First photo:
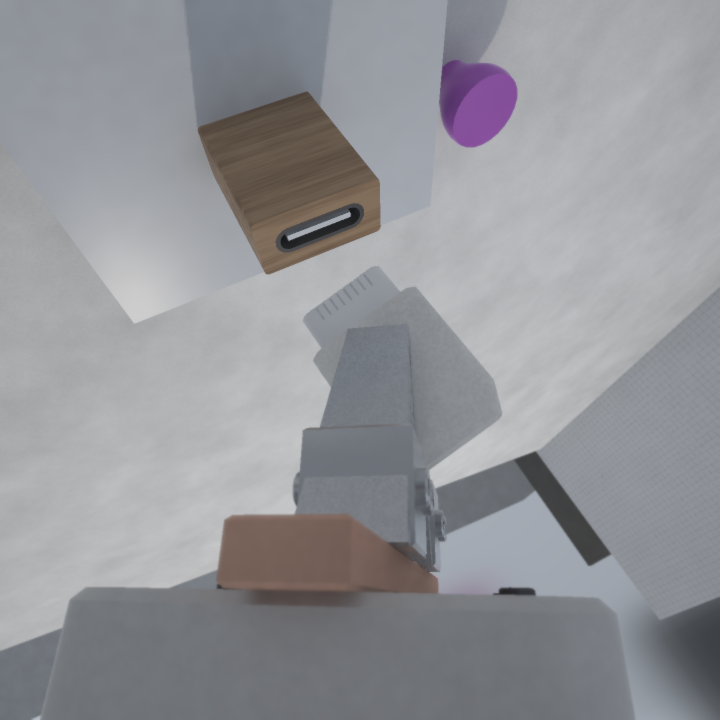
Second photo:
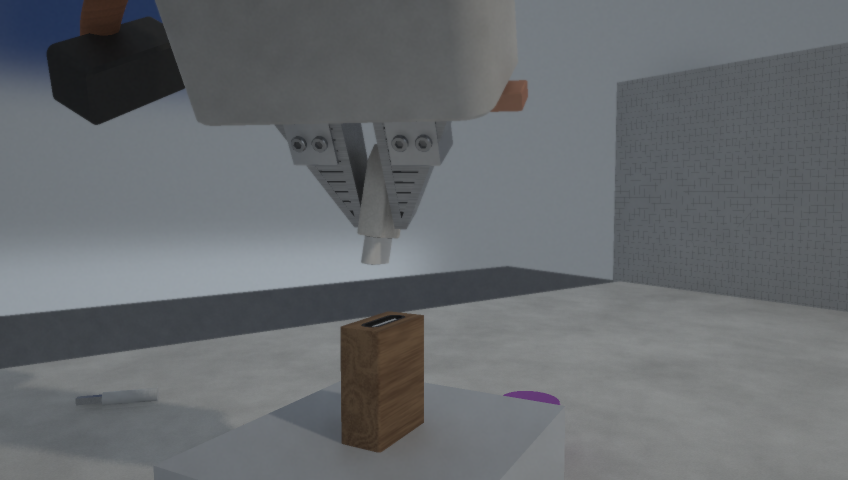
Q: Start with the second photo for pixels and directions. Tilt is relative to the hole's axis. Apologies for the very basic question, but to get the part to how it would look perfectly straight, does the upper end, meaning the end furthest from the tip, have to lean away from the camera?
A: No
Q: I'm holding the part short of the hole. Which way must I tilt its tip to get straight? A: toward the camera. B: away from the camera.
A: B
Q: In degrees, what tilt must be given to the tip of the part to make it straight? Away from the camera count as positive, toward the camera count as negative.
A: +2.2°
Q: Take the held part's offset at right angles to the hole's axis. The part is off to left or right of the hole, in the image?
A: Left
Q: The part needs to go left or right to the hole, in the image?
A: Right
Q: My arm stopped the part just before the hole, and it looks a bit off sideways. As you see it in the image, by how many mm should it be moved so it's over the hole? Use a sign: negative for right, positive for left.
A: -3.2 mm
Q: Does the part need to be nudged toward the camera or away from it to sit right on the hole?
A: Away from it
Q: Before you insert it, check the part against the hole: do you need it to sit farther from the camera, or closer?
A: Farther
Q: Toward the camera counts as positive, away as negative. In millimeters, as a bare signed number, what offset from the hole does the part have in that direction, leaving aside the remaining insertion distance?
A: 3.6
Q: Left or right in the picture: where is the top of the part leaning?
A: Right
